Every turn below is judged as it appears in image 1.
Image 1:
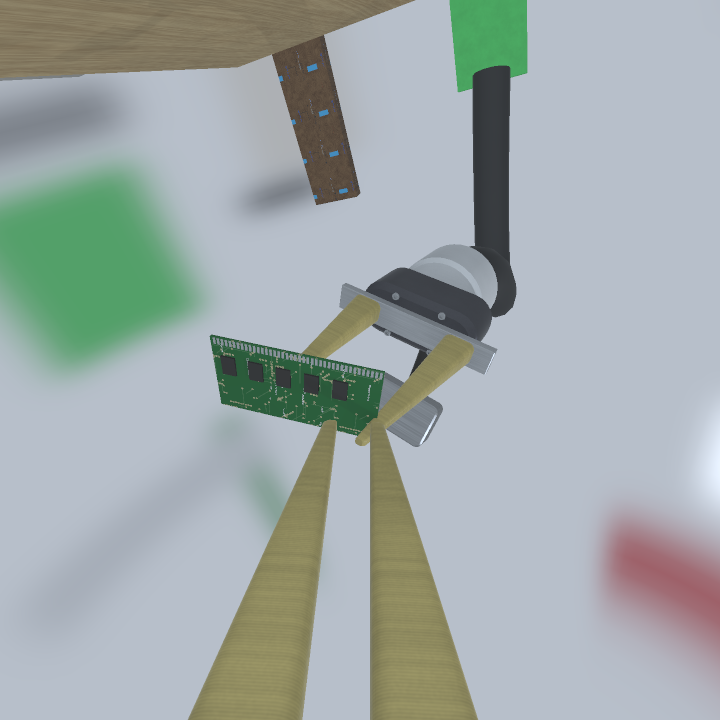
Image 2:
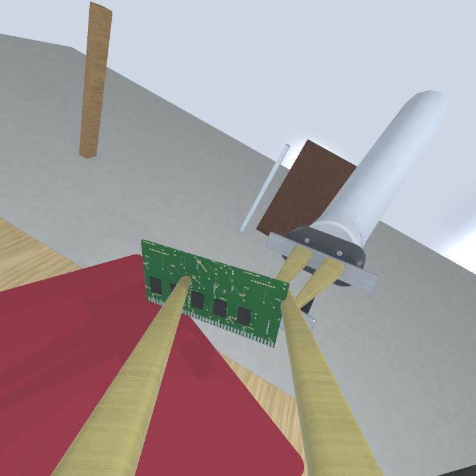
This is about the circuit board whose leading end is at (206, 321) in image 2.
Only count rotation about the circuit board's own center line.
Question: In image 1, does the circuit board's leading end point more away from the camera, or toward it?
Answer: Toward
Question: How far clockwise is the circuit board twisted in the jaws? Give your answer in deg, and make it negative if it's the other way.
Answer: -19
